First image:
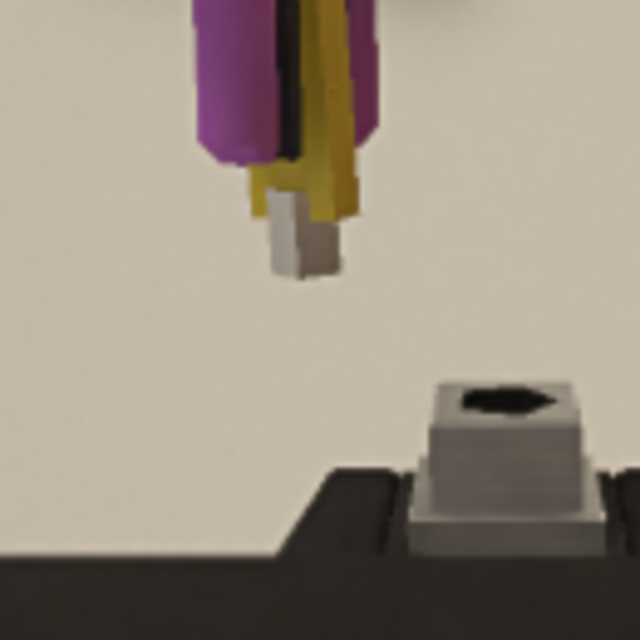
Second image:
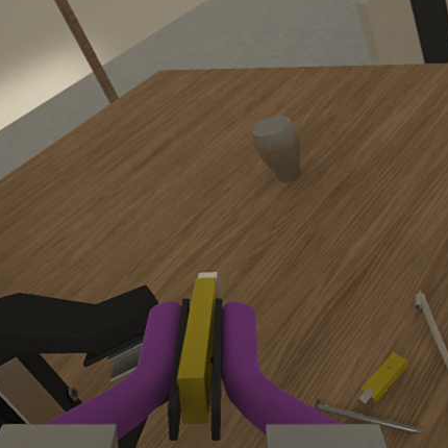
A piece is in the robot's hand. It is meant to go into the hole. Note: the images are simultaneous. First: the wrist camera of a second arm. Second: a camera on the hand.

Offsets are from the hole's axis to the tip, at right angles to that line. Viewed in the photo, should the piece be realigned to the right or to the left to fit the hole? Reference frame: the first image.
Right
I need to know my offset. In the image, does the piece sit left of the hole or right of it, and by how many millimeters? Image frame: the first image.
Left of it, 16.0 mm
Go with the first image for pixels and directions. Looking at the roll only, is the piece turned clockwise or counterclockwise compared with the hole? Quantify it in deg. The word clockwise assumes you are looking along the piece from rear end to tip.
clockwise, 27°
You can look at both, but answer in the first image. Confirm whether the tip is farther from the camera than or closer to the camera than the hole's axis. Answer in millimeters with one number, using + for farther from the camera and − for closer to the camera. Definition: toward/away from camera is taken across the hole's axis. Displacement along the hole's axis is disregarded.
+35.4
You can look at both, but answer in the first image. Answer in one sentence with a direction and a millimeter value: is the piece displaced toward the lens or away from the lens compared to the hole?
It is displaced 35.4 mm away from the lens.
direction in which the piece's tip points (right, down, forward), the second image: [0.04, -0.29, 0.96]
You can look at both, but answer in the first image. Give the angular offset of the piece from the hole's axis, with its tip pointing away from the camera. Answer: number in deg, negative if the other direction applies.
+1
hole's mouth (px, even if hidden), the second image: (137, 386)
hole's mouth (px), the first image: (505, 400)
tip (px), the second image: (209, 282)
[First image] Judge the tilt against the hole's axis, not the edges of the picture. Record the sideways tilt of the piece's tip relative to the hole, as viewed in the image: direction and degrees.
Right, 3°
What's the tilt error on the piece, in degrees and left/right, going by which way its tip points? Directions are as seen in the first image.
3° right
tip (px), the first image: (310, 271)
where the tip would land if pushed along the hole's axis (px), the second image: (209, 277)
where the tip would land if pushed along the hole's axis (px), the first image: (311, 296)
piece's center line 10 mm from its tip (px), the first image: (302, 170)
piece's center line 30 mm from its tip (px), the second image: (196, 375)
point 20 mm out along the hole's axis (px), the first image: (503, 126)
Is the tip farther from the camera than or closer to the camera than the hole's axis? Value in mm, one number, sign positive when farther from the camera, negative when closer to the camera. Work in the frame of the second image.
-36.3
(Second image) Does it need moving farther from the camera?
Yes.
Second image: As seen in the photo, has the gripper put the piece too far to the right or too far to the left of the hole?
It has put it too far to the right.
